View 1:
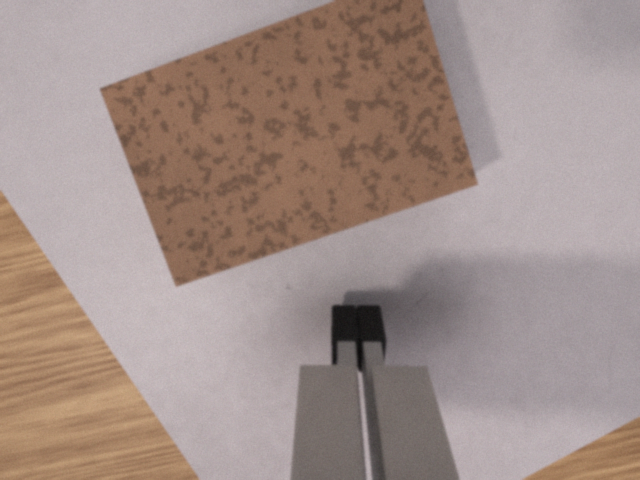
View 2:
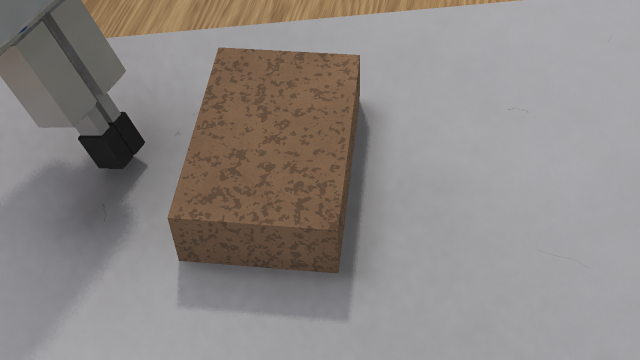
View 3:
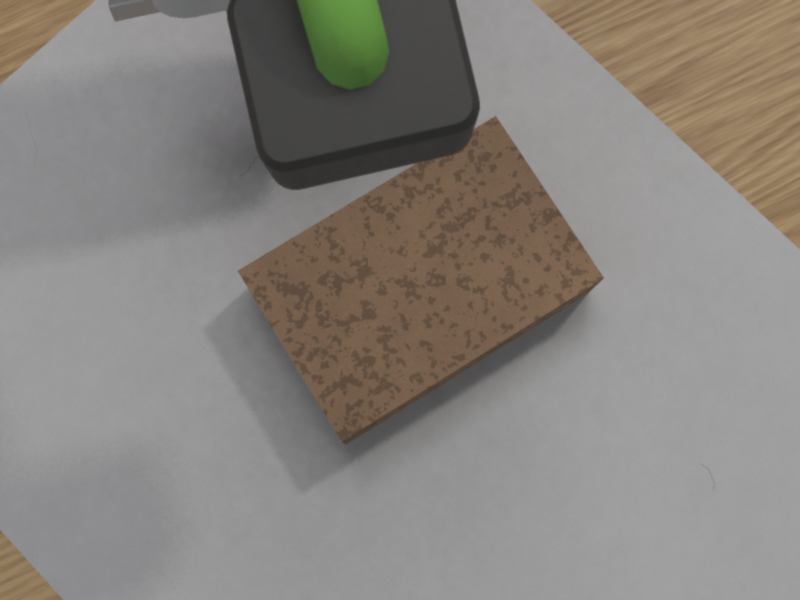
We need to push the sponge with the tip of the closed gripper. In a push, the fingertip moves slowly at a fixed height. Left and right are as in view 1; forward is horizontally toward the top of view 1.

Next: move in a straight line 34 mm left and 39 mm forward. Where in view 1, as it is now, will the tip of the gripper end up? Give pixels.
(262, 215)

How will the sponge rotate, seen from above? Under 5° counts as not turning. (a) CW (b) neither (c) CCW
a
